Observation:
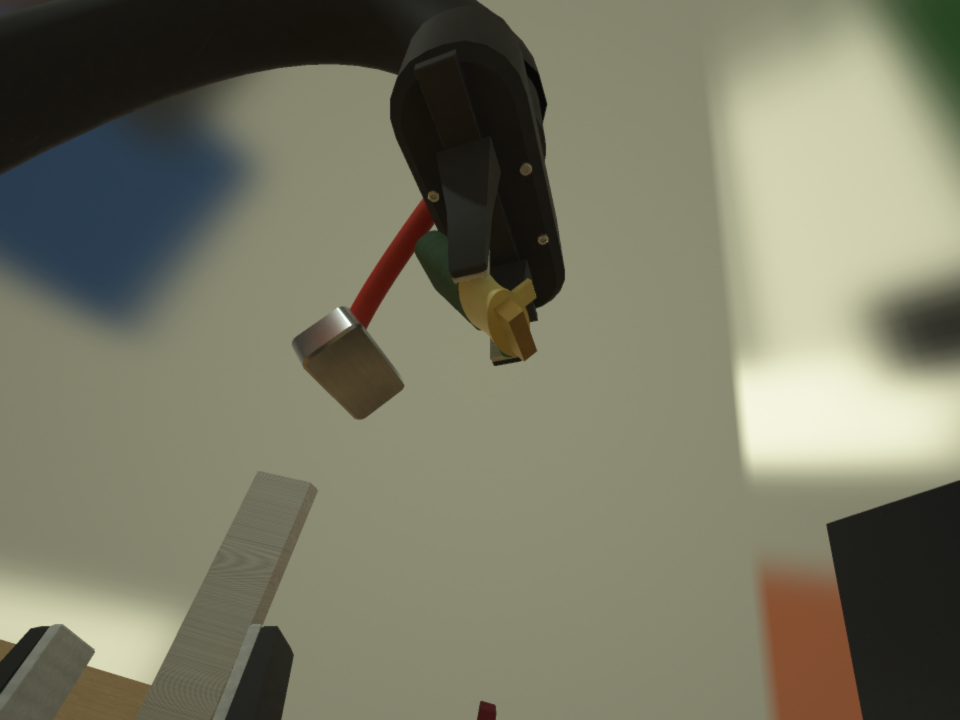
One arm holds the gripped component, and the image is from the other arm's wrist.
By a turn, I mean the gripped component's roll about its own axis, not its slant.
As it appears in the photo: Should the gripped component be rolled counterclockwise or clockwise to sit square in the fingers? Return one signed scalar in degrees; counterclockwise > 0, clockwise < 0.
-2
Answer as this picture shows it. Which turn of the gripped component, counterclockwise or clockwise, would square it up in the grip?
clockwise
